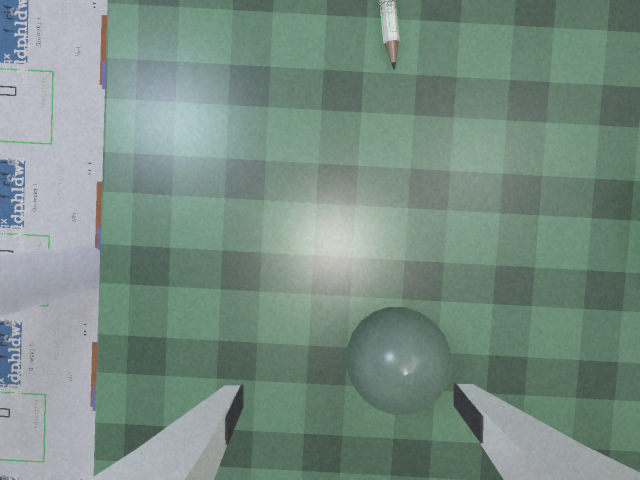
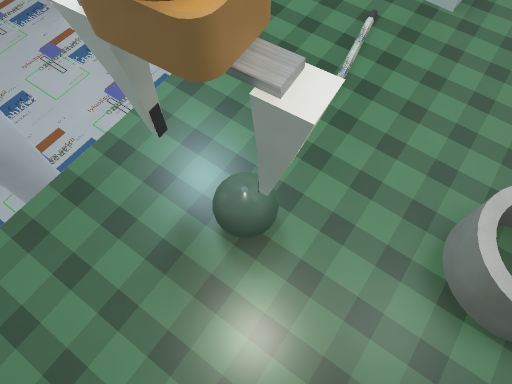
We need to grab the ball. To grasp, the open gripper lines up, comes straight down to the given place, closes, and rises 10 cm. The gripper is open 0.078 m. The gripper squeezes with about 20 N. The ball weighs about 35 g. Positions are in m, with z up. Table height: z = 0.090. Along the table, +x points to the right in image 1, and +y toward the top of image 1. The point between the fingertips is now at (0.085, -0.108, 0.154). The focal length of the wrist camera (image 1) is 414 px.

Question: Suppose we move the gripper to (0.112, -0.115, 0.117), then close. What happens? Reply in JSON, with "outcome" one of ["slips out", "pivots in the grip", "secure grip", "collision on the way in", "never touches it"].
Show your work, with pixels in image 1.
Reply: Open fingertips: (316, 375) and (485, 374)
Their height above the table: 0.027 m
Way in: clear.
The fingers overlap it by 0.021 m from their tips.
Width at the pads: 0.046 m
Once gripped, the pads press on it about 10° from head-on.
Weight: about 35 g
Center of mass: (398, 359), 0.006 m horizontally from the middle of where it's gripped
The pads can hold that.
Answer: {"outcome": "secure grip"}
